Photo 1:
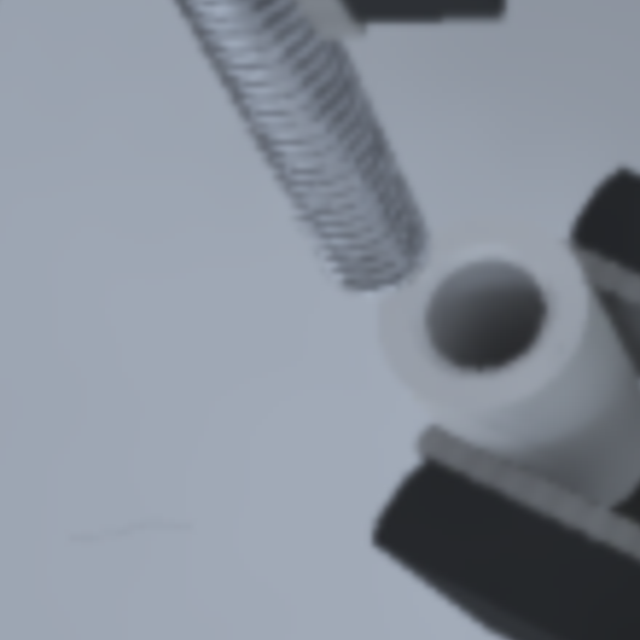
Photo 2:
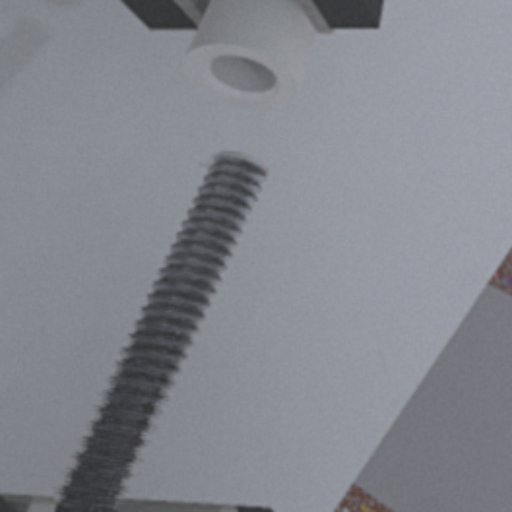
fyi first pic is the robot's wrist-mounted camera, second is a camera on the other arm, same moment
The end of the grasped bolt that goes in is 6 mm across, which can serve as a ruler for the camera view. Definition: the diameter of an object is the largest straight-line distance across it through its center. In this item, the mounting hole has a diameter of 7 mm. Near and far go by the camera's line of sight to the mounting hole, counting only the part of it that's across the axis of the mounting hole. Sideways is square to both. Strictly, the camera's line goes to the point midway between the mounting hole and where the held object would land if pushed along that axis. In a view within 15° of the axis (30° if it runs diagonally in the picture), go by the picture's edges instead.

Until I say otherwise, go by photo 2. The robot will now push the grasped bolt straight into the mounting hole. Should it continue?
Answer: Not yet. Swing the grasped bolt's tail end 5 degrees right and 10 degrees toward the camera, pivoting on its tip. Move the grasped bolt 3.1 mm left and 2.2 mm toward the camera. Then push it straight in.
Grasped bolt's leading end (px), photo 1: (378,254)
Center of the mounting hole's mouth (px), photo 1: (483,310)
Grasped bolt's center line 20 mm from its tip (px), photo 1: (272,41)
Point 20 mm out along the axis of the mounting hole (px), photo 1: (396,184)
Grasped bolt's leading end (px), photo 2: (243,162)
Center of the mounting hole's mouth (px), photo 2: (241,78)
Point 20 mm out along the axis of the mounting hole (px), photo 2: (179,239)
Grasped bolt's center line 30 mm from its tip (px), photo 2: (104,462)
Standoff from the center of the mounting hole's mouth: 9.0 mm
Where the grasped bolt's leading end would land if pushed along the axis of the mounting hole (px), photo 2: (266,97)
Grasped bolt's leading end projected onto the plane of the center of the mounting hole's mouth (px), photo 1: (418,306)
